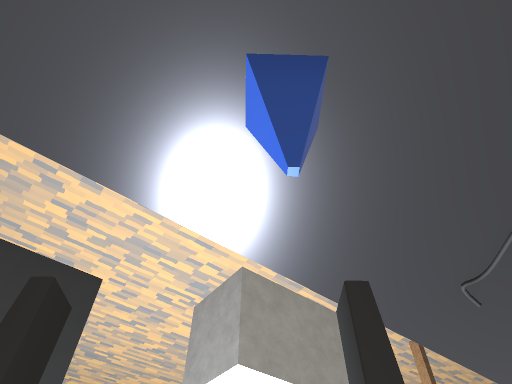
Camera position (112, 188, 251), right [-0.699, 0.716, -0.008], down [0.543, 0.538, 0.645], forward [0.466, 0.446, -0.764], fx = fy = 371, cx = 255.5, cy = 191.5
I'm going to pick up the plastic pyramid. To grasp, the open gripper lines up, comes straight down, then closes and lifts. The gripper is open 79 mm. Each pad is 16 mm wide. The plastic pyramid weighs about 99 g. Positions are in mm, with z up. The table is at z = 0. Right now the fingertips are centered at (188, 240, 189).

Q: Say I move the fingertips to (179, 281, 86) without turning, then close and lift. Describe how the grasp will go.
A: It's held firmly, and lifts cleanly.

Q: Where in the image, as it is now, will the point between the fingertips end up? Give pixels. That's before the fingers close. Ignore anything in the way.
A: (295, 154)

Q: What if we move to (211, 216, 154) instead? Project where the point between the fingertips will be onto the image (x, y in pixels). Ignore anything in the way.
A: (122, 209)

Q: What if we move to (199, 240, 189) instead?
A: (179, 310)

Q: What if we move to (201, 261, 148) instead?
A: (234, 244)

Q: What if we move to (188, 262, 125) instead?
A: (258, 192)

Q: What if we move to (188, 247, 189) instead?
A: (219, 304)

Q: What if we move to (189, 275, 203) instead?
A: (286, 383)

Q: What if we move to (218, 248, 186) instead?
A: (165, 332)

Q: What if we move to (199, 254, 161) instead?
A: (221, 258)
